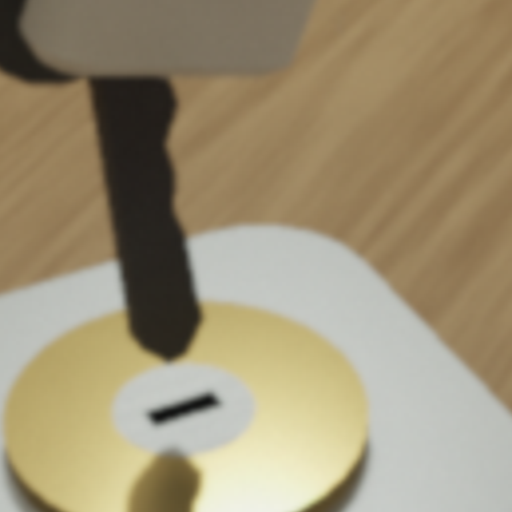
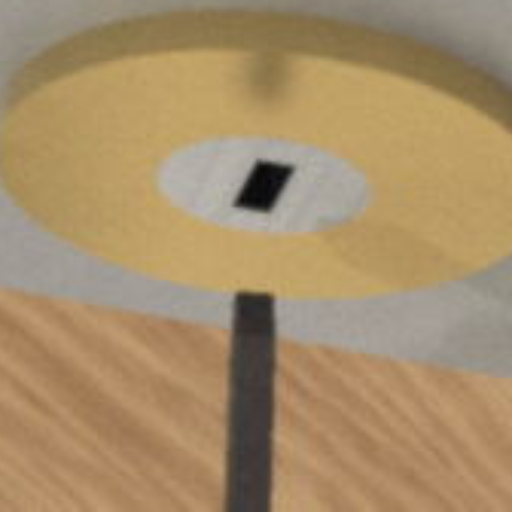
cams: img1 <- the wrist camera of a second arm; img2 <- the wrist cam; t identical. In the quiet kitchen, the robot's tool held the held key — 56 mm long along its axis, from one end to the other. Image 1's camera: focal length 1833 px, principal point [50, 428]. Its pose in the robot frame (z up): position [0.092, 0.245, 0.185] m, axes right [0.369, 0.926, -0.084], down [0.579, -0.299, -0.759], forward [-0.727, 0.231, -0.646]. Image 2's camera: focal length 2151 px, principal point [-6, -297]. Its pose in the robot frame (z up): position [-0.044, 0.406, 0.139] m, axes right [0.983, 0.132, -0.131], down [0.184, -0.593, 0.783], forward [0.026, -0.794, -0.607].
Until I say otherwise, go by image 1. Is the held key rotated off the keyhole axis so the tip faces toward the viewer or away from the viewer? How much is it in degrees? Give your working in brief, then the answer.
If it were straight, the held key would be seen about 52° from end-on
It's seen about 47° from end-on
Its tail end leans 52 - 47 = 5° toward the viewer, so its tip points away from the viewer
Answer: Away, 5°
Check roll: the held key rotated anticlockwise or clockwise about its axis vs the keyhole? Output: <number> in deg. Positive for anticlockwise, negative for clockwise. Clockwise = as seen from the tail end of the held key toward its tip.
8
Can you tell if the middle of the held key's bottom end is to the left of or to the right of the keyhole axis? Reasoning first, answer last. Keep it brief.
Tip at [171, 353], keyhole at [183, 409]
Gap along the axis ≈ 6.5 mm
Pushed straight in, it lands at [174, 411]
Its miss has a component of 9.0 px to the left
Scale that way ≈ 11.57 px/mm
Offset = 9.0 / 11.57 = 0.8 mm
Answer: Left
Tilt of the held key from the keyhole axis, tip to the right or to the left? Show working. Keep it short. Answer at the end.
Tip at [171, 353]
20 mm back along its center line: [145, 164]
If it were straight, that would be at [161, 150]
The difference has a component of 16.7 px to the left
At about 13.02 px/mm, that's 16.7 / 13.02 = 1.3 mm
Its tail end leans asin(1.3 / 20) = 4° that way, so its tip points to the right
Answer: Right
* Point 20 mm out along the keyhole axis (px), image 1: [174, 216]
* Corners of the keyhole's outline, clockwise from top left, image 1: [143, 412], [212, 390], [224, 405], [154, 428]
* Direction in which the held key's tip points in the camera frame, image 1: [0.15, 0.69, 0.70]
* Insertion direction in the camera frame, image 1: [0.08, 0.76, 0.65]
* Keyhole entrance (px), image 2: [263, 186]
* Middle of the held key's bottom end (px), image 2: [253, 297]
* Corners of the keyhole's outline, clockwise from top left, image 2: [257, 158], [297, 165], [269, 212], [231, 206]
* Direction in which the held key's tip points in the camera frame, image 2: [0.09, -0.84, 0.53]
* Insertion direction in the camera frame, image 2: [0.13, -0.78, 0.61]
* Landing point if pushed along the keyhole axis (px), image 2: [259, 192]
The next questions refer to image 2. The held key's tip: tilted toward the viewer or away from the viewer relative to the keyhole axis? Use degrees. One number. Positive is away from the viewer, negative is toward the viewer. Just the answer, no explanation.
-6
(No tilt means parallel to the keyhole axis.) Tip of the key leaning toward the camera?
Yes
